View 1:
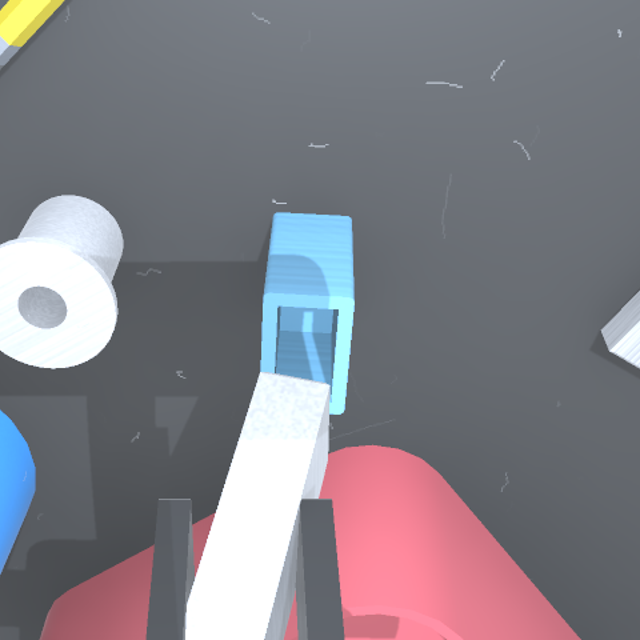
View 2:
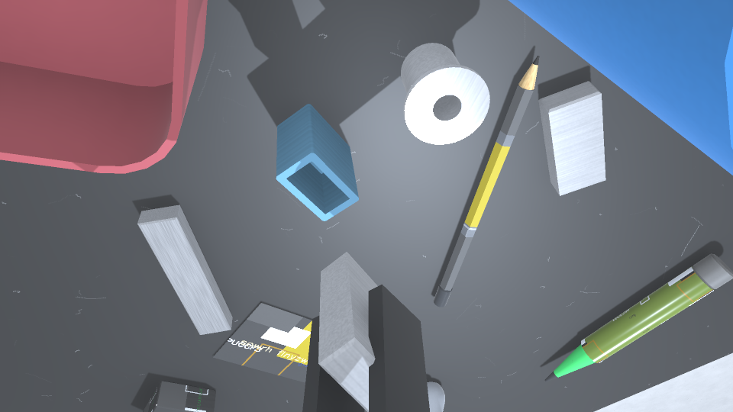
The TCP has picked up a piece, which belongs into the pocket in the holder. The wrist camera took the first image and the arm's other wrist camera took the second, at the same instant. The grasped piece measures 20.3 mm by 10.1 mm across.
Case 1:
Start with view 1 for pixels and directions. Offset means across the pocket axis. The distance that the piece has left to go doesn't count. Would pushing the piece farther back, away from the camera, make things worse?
No
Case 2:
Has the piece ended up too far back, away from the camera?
No
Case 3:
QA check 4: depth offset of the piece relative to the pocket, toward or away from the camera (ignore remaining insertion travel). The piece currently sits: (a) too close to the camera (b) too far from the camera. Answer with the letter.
a
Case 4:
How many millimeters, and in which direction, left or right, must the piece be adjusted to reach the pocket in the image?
1 mm, right
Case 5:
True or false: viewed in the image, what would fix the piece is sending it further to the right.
True
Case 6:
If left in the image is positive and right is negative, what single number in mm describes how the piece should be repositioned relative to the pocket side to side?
-1 mm
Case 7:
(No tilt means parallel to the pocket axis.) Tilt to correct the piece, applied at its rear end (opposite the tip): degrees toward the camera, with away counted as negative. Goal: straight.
19°
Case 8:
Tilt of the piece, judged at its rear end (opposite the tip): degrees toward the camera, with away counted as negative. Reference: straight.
-19°
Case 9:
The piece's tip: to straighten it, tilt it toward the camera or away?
Away, by 19°.
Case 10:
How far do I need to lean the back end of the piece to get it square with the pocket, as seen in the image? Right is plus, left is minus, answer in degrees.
11°
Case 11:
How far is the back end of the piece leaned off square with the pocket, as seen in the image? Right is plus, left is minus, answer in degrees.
-11°
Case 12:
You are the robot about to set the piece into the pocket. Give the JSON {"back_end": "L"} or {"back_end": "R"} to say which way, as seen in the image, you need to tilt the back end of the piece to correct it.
{"back_end": "R"}
